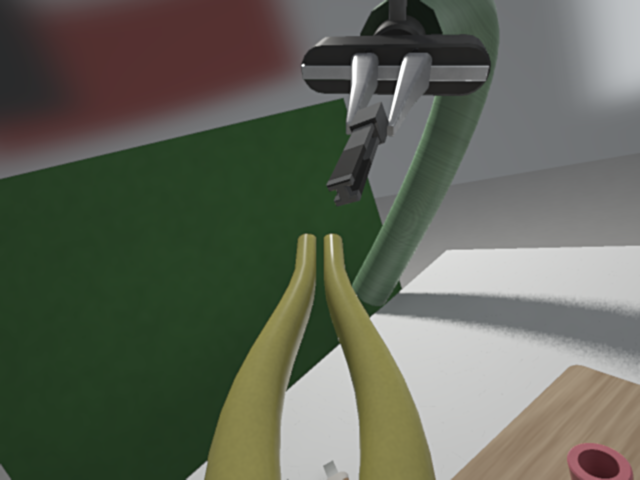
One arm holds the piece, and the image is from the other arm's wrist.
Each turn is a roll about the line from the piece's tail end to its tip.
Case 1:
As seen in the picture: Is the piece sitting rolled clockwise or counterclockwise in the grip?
Counterclockwise
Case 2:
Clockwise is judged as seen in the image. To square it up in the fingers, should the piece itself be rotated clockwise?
Yes
